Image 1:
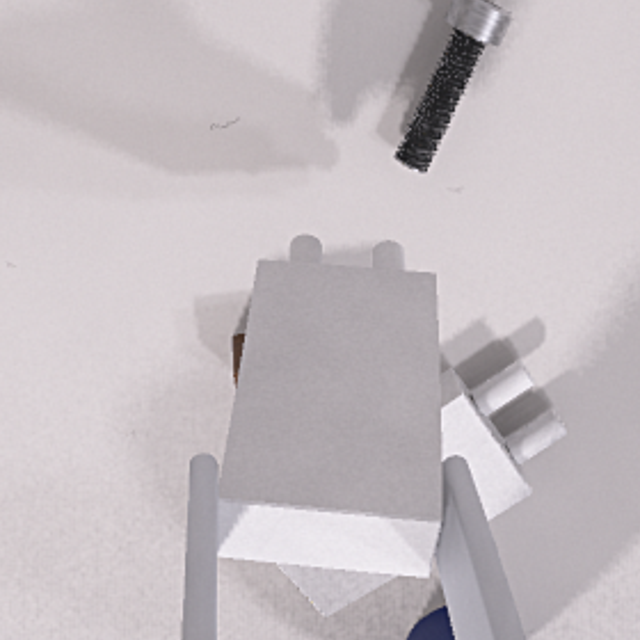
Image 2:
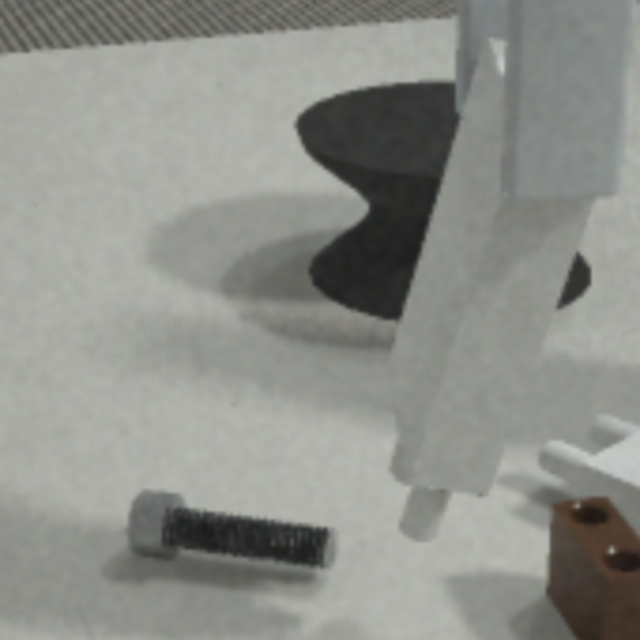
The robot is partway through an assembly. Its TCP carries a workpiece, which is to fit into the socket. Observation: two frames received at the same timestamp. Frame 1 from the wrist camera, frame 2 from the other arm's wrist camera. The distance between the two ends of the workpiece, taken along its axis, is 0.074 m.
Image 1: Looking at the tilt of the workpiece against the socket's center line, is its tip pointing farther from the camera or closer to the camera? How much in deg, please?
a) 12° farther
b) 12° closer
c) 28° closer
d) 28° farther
b
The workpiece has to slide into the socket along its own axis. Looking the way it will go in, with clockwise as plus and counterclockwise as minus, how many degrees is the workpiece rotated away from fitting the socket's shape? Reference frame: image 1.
+8°
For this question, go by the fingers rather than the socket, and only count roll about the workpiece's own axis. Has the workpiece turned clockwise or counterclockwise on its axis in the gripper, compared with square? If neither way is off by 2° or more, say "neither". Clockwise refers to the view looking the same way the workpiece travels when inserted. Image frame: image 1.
neither
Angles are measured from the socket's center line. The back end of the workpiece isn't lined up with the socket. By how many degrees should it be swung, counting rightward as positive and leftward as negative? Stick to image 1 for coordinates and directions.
+11°
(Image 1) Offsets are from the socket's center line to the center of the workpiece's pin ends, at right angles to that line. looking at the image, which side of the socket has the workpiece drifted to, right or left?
right
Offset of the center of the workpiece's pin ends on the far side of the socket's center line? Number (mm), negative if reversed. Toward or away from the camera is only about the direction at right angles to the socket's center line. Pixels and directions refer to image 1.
-29.6
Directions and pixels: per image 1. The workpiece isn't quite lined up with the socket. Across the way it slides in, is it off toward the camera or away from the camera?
toward
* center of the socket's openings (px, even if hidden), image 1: (298, 387)
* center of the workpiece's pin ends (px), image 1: (347, 249)
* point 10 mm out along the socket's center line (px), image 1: (302, 410)
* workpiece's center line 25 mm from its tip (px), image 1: (342, 329)
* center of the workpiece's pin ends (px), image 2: (411, 503)
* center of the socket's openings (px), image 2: (606, 535)
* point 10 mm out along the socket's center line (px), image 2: (610, 483)
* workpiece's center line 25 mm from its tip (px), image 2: (451, 380)
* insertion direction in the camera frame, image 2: [-0.02, 0.82, 0.57]
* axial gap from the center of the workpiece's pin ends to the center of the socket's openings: 4.1 mm
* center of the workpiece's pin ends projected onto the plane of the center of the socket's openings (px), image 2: (411, 524)
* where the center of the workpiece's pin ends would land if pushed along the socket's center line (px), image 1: (345, 242)
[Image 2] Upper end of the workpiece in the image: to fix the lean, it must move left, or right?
left
